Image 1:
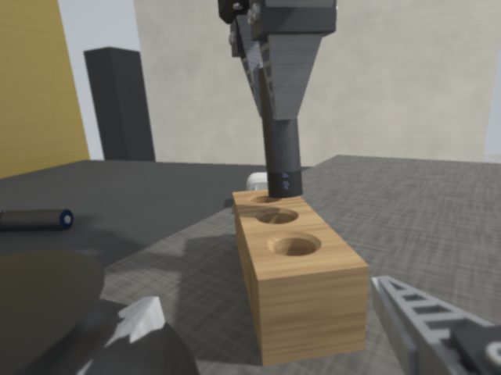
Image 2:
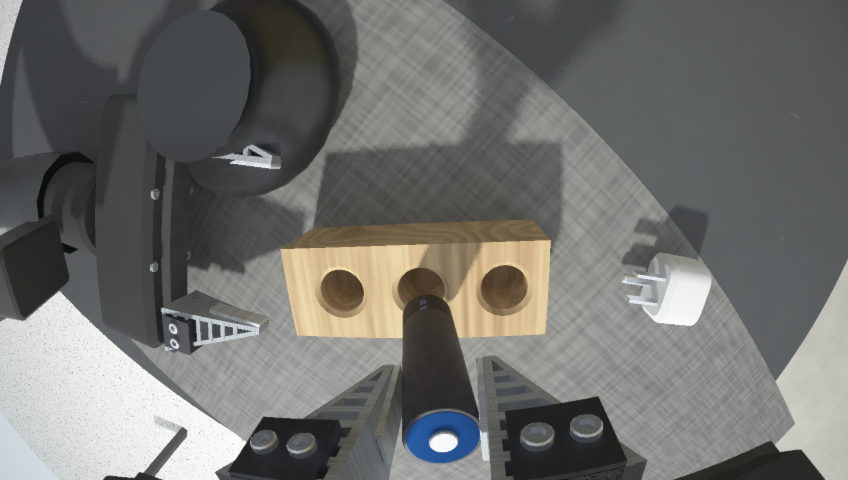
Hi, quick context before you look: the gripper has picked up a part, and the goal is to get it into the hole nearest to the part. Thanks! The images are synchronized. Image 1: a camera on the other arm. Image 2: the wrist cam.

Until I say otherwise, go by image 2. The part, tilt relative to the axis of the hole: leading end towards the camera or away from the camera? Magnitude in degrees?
Away, 3°

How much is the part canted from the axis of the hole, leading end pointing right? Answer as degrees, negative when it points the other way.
-8

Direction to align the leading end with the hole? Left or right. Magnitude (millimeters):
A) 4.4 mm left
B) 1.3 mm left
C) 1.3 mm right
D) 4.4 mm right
A

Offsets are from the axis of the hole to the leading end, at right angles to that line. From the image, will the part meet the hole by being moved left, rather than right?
Yes

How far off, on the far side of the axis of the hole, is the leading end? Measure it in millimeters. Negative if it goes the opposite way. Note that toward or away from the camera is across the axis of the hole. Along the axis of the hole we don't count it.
4.9

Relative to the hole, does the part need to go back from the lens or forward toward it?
Forward toward the lens, 4.9 mm.
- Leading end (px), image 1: (285, 195)
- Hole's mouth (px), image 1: (276, 215)
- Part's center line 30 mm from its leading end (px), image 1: (281, 138)
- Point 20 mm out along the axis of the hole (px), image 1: (275, 179)
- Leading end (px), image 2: (427, 316)
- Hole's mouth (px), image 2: (420, 292)
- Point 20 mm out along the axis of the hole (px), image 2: (414, 314)
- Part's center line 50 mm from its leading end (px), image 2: (437, 399)
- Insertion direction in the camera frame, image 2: [0.08, -0.27, 0.96]
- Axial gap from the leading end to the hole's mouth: 9.7 mm
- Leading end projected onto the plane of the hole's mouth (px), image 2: (429, 305)
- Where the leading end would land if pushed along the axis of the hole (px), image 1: (286, 212)
